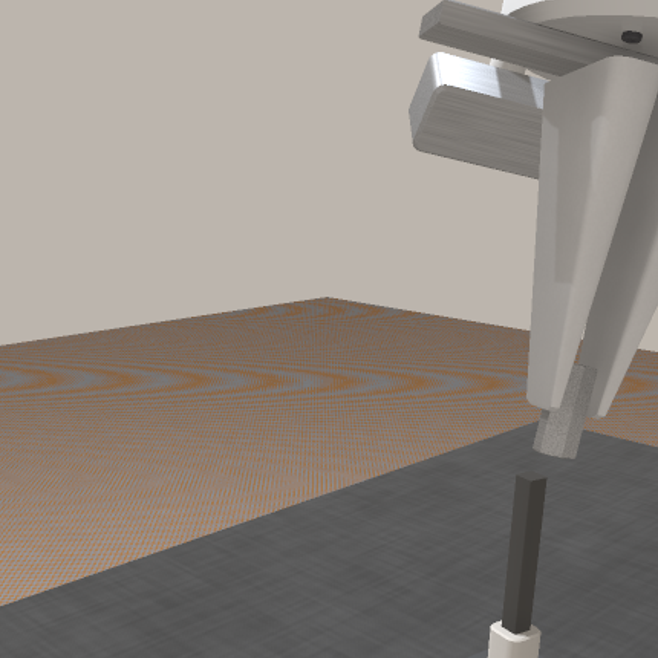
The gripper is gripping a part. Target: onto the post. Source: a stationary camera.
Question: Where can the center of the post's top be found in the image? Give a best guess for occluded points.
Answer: [531, 475]
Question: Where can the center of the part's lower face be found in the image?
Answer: [553, 454]
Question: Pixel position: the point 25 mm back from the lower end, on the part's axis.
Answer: [574, 370]
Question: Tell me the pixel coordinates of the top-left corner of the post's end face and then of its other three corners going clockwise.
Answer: [515, 474], [532, 470], [547, 477], [531, 481]
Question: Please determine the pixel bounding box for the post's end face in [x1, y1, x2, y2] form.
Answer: [515, 470, 547, 481]
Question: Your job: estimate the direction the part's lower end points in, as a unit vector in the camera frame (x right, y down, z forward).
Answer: [-0.18, 0.96, 0.23]
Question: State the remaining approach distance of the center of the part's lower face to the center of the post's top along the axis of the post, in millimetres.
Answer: 2 mm
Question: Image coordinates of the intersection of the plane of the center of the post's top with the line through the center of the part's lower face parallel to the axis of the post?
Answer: [552, 459]
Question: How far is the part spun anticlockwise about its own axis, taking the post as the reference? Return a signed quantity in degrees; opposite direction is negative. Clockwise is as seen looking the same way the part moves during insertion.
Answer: -25.5
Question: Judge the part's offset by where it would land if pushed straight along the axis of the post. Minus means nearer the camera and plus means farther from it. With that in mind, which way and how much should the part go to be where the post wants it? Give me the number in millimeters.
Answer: -17 mm
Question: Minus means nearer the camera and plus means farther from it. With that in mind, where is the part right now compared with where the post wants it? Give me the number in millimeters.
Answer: +17 mm
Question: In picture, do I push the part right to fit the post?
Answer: No
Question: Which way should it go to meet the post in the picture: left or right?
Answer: Left
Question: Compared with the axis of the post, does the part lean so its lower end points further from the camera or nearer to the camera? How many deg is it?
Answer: nearer, 11.1 degrees
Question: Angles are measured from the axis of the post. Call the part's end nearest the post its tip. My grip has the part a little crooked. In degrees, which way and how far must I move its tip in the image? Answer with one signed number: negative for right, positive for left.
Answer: -7.6°
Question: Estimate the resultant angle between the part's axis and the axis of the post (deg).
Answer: 13.4 degrees
